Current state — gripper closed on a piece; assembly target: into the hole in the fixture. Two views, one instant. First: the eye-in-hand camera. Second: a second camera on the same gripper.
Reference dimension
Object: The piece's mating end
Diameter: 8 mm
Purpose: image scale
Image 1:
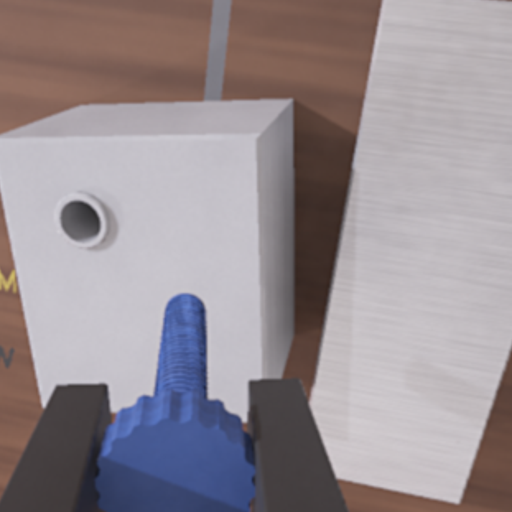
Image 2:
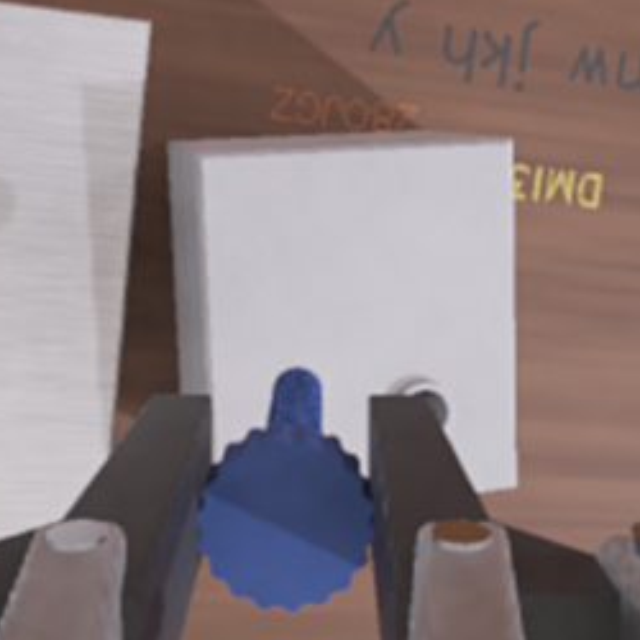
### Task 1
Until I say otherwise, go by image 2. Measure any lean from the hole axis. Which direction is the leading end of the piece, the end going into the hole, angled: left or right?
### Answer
right
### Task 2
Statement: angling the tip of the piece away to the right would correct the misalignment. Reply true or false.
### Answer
false
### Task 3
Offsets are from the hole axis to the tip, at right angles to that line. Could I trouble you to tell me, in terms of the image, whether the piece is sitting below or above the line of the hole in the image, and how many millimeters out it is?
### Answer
Above, 10.7 mm
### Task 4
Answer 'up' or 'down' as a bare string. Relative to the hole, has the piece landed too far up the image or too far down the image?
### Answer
up
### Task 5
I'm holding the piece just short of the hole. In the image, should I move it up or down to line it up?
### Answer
down
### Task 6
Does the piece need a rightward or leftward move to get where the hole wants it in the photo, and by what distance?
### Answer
Rightward, 26.6 mm
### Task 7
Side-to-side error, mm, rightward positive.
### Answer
-26.6 mm
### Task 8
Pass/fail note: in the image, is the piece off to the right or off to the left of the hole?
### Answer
Off to the left
